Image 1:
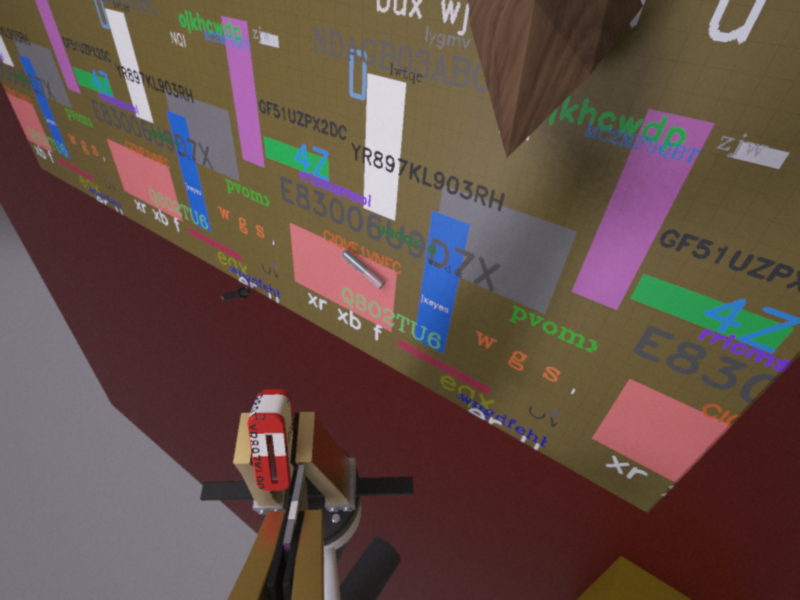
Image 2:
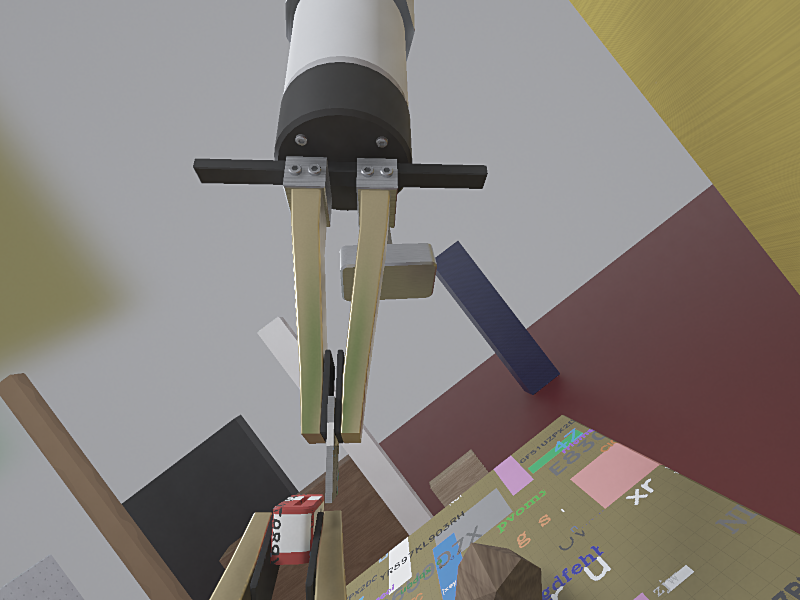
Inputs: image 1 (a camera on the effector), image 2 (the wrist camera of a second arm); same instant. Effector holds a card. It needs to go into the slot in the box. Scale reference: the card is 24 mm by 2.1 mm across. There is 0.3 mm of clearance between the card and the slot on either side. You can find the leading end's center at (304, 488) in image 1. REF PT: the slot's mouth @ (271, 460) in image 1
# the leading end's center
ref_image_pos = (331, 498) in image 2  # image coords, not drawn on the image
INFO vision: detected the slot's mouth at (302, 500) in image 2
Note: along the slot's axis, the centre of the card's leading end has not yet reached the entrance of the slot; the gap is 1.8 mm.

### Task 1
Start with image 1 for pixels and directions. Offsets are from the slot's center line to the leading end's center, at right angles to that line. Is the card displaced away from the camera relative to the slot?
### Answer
Yes

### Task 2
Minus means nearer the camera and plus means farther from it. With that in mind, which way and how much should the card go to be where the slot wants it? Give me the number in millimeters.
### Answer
-10 mm

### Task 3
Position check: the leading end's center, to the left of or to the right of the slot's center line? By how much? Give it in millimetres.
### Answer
Right, 14 mm

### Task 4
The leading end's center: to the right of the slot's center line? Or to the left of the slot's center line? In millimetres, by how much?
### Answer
Right, 14 mm

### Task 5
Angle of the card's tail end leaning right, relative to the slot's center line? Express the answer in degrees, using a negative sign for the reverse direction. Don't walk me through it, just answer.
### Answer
0
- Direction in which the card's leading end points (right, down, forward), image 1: [-0.06, -0.42, 0.91]
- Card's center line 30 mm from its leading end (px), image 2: (334, 405)
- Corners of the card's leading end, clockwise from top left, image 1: (299, 464), (304, 464), (308, 510), (303, 510)
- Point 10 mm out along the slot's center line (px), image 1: (266, 481)
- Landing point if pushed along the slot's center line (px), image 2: (331, 504)

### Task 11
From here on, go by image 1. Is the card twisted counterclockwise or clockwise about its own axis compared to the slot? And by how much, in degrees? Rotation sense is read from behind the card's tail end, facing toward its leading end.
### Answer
0°
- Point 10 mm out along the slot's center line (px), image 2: (304, 470)
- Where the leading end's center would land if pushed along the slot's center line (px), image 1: (304, 484)
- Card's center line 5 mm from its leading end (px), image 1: (302, 498)
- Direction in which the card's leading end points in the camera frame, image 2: [0.02, 0.95, -0.30]
